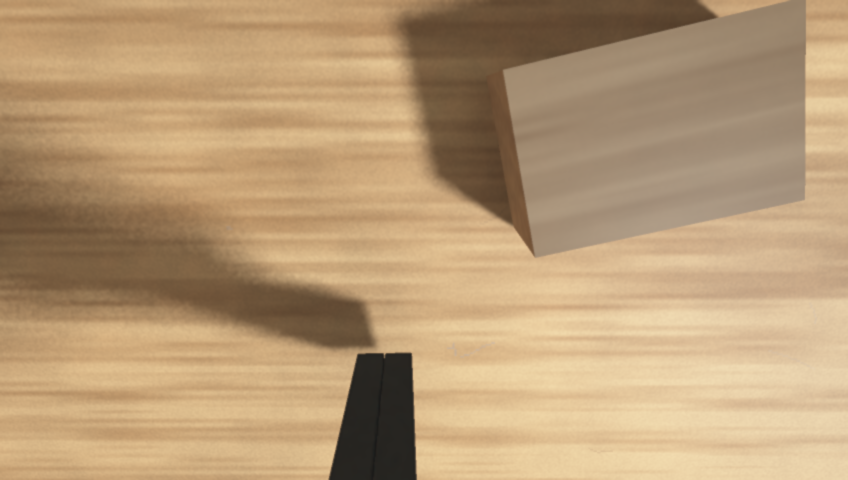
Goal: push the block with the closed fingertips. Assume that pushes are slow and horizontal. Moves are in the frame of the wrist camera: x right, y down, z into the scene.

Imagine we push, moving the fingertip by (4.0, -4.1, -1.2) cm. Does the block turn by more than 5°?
No.

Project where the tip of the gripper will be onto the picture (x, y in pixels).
(577, 188)
